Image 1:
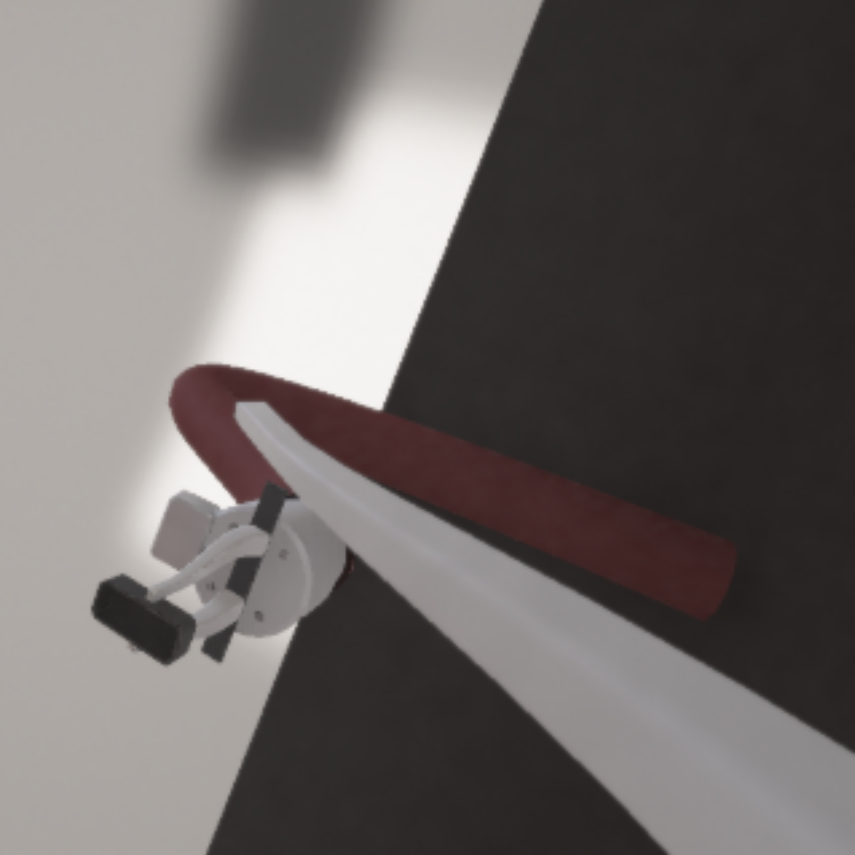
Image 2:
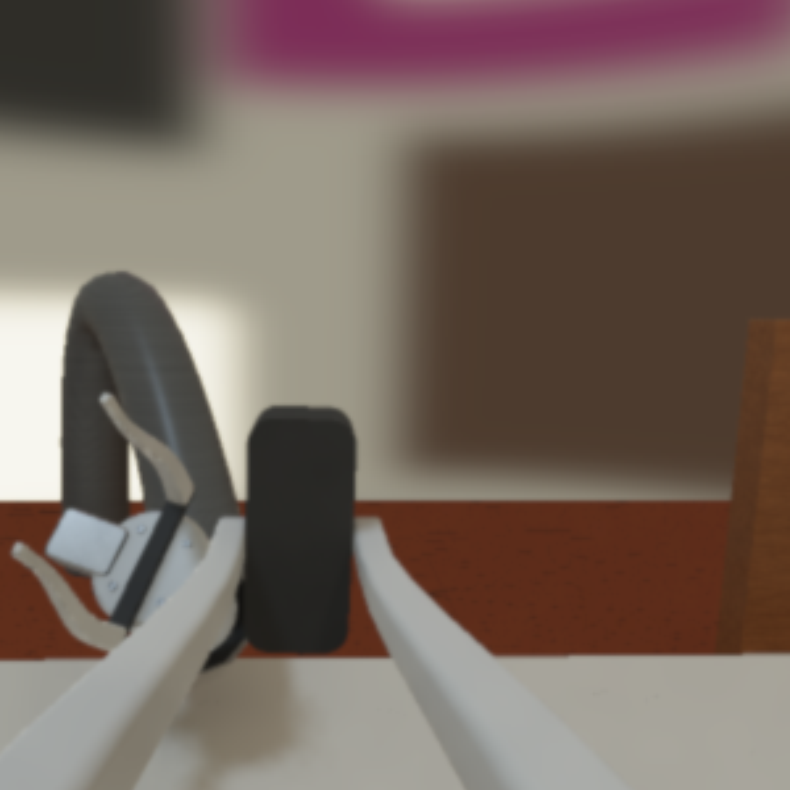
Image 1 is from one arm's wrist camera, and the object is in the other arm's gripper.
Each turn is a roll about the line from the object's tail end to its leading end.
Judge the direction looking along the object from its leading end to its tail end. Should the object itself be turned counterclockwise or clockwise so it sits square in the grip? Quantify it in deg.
Clockwise, 2°
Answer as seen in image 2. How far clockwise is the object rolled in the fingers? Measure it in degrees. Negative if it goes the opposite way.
2
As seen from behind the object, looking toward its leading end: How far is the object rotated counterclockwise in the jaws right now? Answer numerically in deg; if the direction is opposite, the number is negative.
-2
